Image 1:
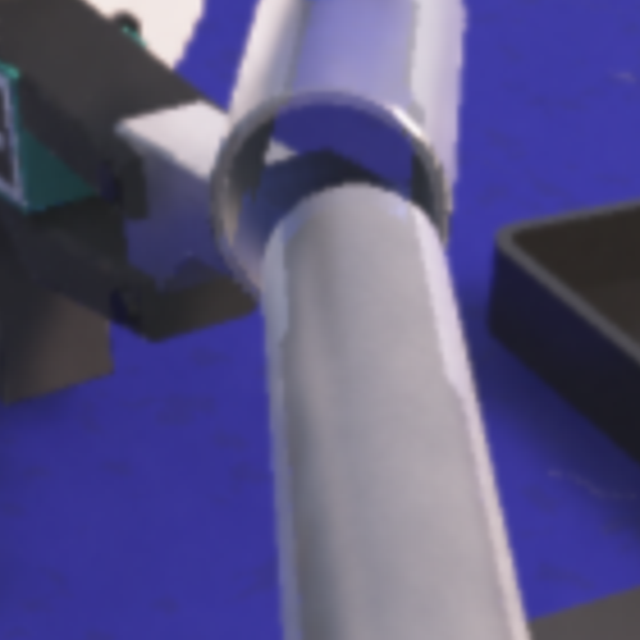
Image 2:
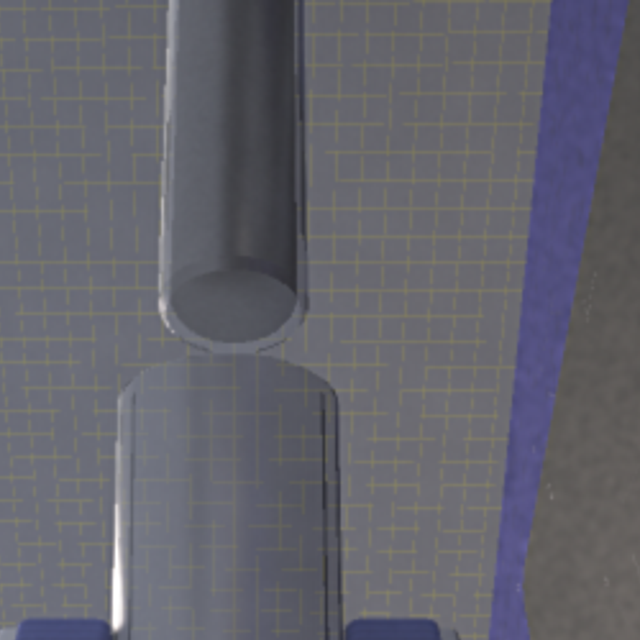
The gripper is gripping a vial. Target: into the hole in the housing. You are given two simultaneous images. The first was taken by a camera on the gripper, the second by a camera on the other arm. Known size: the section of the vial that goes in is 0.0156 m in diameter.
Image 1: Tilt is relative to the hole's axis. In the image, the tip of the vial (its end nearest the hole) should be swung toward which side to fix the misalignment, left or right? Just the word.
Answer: right
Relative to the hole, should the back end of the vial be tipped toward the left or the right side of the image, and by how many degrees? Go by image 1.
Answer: Toward the left side, 6.7 degrees
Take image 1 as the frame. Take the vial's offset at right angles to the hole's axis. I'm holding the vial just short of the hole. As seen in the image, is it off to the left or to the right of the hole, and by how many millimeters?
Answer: To the right, 3 mm
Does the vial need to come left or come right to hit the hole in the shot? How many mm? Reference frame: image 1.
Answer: Left, 3 mm
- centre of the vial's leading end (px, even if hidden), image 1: (353, 272)
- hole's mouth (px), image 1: (328, 213)
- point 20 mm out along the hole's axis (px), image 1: (312, 308)
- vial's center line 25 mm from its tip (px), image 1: (372, 410)
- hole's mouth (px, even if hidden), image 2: (228, 405)
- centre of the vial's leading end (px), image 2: (233, 314)
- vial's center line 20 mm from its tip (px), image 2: (234, 158)
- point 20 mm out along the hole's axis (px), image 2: (228, 223)
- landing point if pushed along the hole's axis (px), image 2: (233, 418)
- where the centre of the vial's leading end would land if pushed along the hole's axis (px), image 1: (361, 219)
